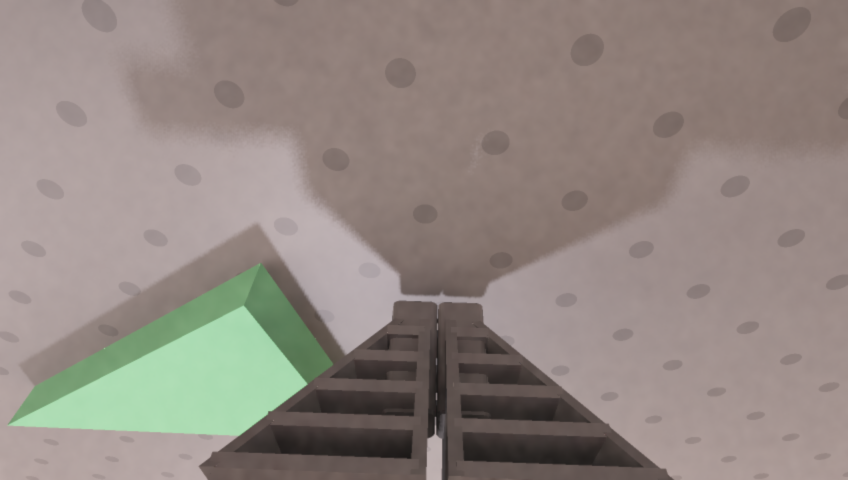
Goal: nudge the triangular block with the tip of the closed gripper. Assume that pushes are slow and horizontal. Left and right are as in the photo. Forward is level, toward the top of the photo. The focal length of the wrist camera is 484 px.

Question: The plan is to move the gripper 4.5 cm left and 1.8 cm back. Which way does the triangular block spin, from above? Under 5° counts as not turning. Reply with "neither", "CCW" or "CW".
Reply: neither

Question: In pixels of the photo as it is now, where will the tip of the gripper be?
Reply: [264, 356]
